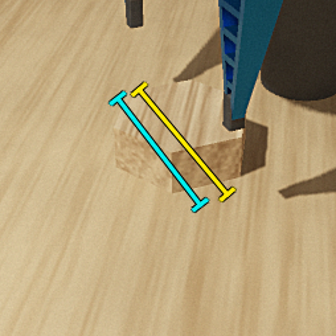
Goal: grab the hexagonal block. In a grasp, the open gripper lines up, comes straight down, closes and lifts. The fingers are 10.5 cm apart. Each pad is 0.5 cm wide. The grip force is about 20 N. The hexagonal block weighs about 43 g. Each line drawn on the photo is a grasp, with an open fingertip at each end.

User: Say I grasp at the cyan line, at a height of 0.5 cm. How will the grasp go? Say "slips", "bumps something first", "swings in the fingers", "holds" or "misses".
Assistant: holds
